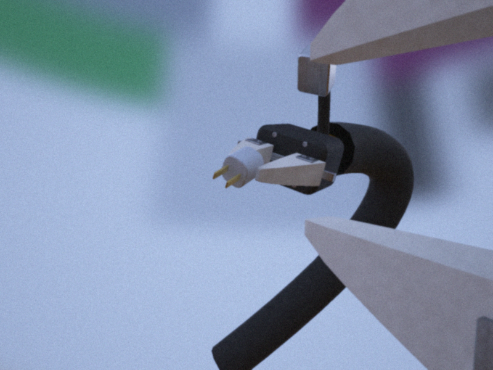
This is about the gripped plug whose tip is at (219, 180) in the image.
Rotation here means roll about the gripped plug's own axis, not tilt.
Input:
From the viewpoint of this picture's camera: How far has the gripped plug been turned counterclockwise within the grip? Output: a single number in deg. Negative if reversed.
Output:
-16

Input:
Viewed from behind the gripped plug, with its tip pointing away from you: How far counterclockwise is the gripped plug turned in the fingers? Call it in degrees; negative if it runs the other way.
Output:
16
